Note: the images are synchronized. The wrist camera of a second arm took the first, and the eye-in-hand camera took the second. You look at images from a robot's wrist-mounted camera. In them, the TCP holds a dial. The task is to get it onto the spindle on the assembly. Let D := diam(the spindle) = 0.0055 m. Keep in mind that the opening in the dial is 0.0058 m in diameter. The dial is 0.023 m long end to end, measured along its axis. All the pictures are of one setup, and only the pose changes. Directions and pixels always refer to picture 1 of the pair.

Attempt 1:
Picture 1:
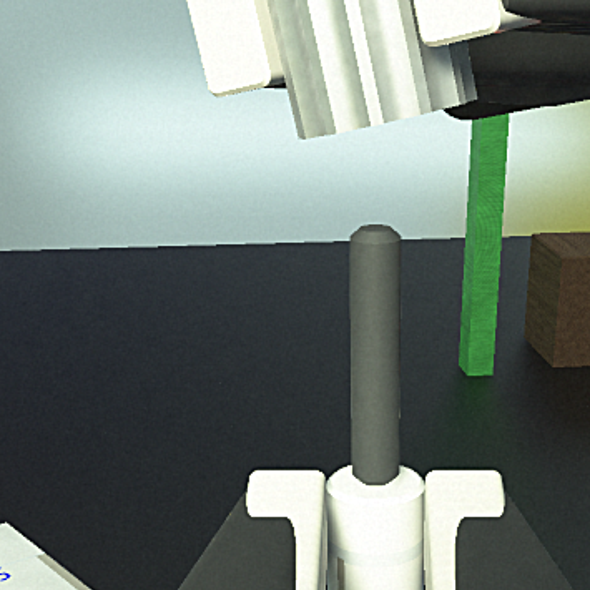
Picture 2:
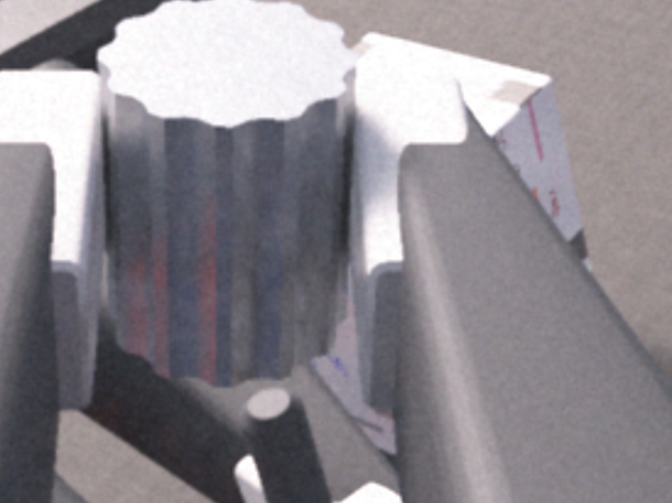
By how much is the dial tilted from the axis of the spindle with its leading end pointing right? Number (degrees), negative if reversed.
+12
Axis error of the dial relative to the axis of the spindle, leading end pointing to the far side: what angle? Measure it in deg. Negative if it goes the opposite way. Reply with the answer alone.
-7
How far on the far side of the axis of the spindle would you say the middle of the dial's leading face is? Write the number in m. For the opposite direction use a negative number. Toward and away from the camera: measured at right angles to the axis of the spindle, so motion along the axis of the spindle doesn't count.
+0.0005
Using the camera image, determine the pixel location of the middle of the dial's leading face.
[387, 119]
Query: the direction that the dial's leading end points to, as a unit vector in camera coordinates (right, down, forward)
[0.21, 0.93, 0.30]

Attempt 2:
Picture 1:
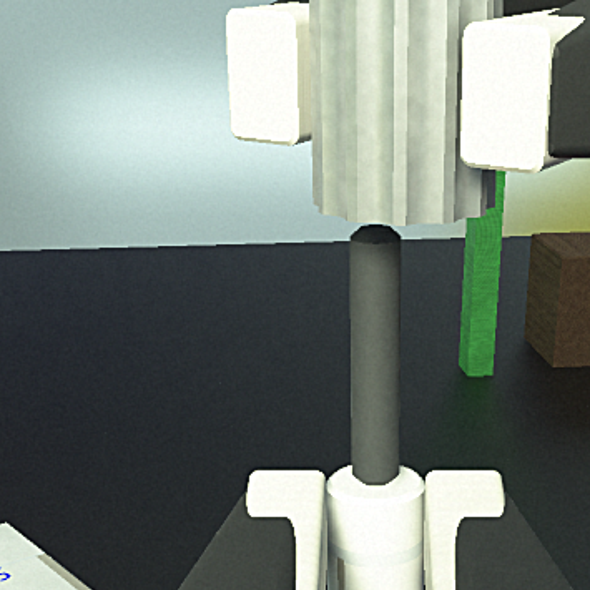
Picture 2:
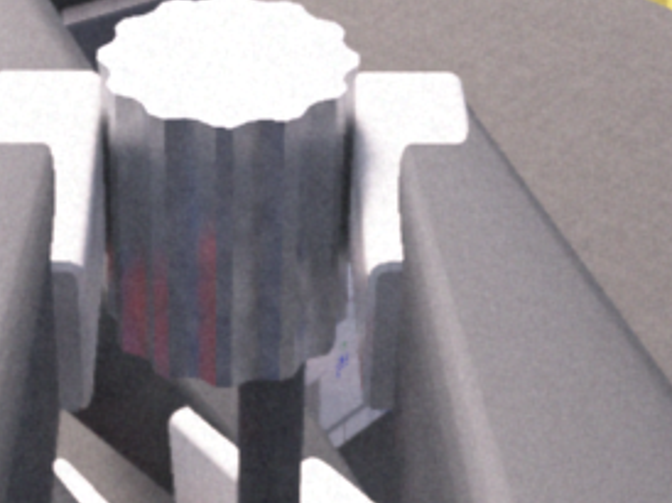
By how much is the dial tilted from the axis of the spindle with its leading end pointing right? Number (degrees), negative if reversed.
0
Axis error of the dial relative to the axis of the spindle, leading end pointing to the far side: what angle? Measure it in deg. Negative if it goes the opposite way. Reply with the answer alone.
0
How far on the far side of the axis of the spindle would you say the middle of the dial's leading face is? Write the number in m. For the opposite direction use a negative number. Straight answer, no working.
-0.0020
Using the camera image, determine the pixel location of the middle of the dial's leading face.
[403, 204]
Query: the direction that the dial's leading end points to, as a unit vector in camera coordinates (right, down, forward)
[0.00, 0.91, 0.42]
